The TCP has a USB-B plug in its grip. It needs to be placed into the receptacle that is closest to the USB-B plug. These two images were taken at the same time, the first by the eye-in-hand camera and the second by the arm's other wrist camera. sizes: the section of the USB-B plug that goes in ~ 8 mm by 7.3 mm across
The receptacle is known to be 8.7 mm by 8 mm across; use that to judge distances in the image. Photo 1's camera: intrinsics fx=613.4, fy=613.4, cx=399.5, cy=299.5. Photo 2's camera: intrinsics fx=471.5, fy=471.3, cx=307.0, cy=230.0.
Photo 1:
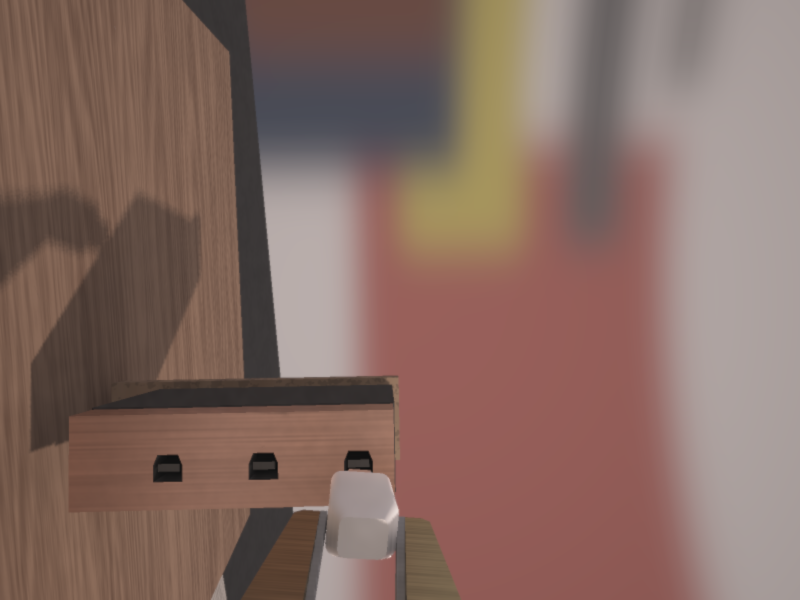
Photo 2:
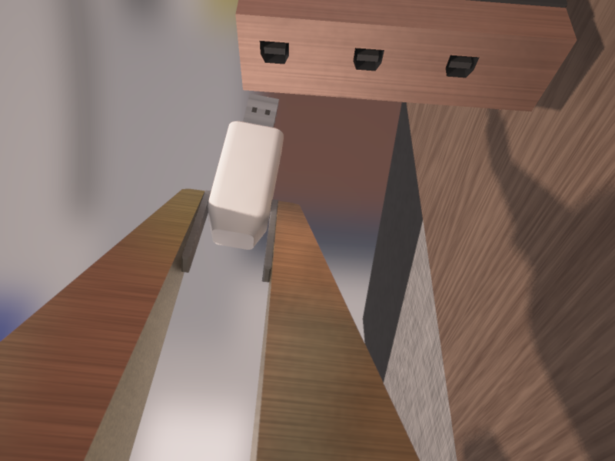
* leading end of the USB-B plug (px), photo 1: (358,483)
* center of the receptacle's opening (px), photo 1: (358,464)
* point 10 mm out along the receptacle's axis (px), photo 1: (356,472)
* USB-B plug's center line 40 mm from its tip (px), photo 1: (362,533)
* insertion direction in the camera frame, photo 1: [-0.03, 0.04, 1.00]
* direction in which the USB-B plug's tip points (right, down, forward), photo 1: [-0.09, 0.05, 0.99]
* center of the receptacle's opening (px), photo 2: (274,52)
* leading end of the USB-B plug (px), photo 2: (263,105)
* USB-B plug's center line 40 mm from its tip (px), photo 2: (235,228)
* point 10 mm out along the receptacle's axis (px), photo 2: (271,76)
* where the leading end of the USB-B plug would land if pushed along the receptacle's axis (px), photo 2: (271,52)
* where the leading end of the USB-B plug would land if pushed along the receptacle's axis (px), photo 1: (361,464)
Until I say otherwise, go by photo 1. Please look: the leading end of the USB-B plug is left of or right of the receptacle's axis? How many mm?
right, 1.0 mm
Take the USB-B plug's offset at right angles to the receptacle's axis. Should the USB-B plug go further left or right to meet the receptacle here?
left
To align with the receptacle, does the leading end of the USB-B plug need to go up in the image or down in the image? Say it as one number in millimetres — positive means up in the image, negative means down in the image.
0.2
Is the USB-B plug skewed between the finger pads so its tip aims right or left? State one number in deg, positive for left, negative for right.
3
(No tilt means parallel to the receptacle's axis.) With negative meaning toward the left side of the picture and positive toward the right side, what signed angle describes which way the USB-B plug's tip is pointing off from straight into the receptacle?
-4°
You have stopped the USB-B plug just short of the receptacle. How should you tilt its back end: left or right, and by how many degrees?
Left, 4°
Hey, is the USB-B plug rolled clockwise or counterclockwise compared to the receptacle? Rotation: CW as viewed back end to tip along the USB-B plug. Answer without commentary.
clockwise
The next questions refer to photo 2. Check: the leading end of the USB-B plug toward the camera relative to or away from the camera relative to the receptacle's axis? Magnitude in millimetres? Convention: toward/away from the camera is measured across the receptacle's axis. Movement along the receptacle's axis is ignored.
toward, 0.1 mm
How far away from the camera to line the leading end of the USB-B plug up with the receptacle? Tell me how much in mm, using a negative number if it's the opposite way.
0.1
